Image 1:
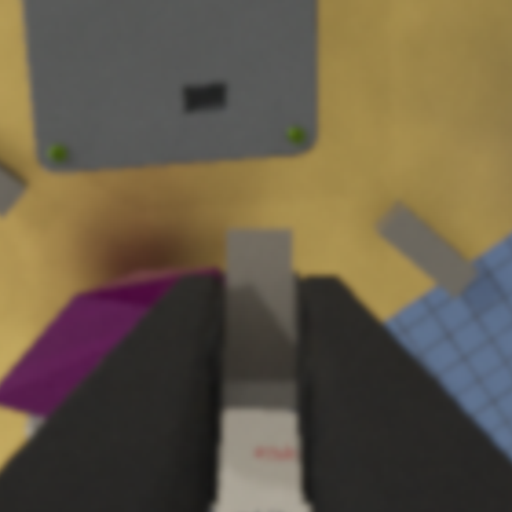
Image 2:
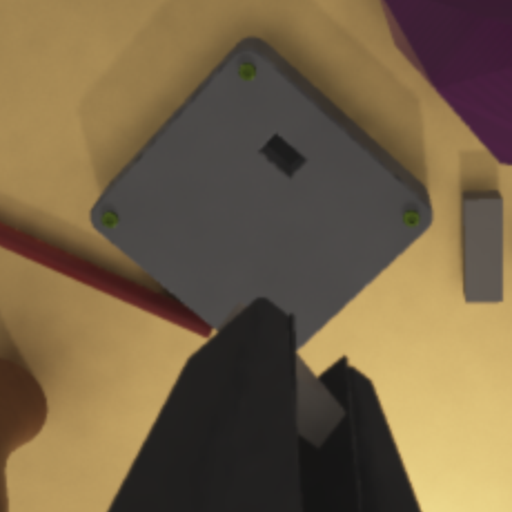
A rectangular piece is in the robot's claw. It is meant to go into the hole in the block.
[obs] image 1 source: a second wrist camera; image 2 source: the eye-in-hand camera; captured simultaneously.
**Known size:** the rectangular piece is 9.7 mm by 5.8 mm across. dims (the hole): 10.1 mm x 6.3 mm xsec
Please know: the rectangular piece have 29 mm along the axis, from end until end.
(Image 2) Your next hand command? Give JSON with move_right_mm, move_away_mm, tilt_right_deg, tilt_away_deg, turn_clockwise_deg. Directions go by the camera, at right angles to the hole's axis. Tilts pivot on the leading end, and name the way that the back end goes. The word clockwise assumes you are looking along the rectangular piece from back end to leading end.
{"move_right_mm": 0.0, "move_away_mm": 0.0, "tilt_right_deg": -18, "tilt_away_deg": 13, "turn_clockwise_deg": 0}
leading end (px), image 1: [259, 243]
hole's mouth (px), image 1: [206, 98]
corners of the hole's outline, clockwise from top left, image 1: [183, 87], [228, 84], [229, 110], [184, 113]
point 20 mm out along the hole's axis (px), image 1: [215, 123]
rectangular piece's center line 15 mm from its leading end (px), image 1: [259, 315]
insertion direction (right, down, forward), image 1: [-0.14, -0.42, 0.90]
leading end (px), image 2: [250, 332]
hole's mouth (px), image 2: [282, 155]
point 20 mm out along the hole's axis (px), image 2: [277, 184]
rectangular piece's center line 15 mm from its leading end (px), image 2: [275, 368]
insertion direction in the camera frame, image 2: [0.06, -0.30, 0.95]
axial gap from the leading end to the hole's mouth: 85.4 mm
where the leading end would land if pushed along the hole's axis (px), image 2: [282, 155]
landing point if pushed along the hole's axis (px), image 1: [206, 98]
